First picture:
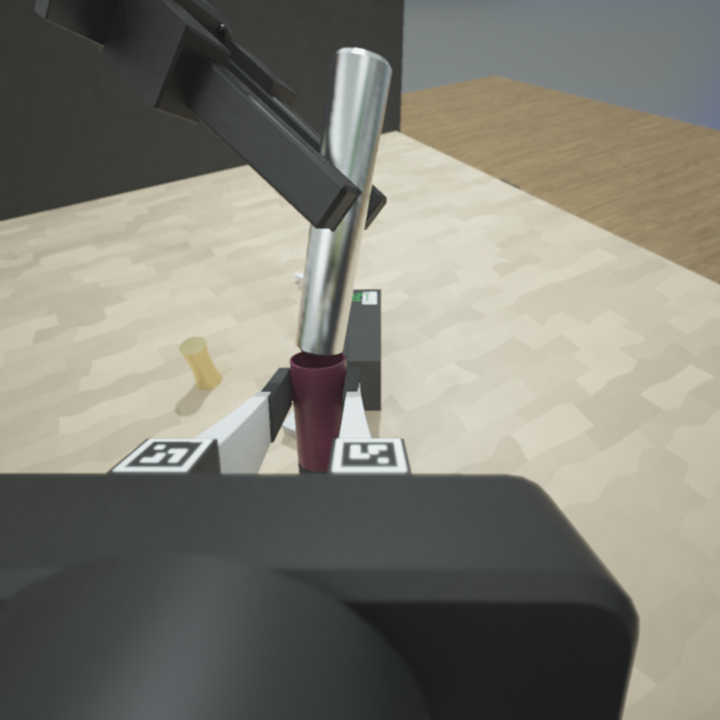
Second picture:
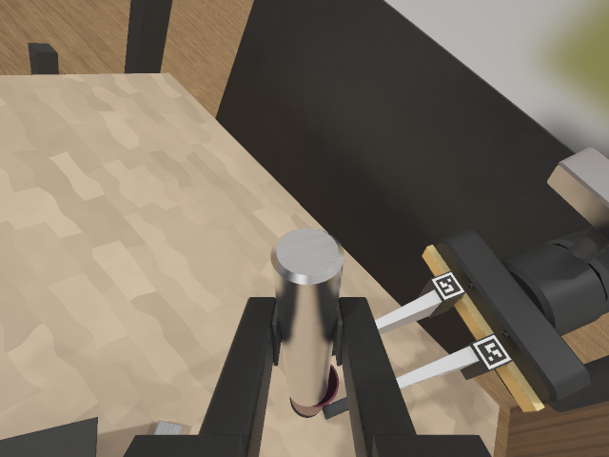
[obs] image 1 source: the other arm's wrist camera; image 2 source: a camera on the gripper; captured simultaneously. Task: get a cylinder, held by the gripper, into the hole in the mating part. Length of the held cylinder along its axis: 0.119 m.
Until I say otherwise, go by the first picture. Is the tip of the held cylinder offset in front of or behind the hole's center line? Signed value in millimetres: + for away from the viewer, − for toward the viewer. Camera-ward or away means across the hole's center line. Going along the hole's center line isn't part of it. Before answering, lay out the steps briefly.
Tip at (318, 349), hole at (317, 358)
Gap along the axis ≈ 2.4 mm
Pushed straight in, it lands at (318, 353)
Its miss has a component of 4.7 px away from the viewer
Scale that way ≈ 0.75 px/mm
Offset = 4.7 / 0.75 = 6.3 mm
Answer: 6.3

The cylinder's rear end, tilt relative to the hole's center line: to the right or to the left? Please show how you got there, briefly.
Tip at (318, 349)
50 mm back along its center line: (334, 243)
If it were straight, that would be at (312, 242)
The difference has a component of 21.8 px to the right
At about 2.29 px/mm, that's 21.8 / 2.29 = 9.5 mm
Its rear end leans asin(9.5 / 50) = 11° that way, so its tip points to the left
Answer: Right
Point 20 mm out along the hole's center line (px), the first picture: (315, 317)
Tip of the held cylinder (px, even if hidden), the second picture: (307, 385)
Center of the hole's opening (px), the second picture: (316, 381)
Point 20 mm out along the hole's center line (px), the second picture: (320, 374)
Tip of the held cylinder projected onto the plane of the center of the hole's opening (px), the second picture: (307, 385)
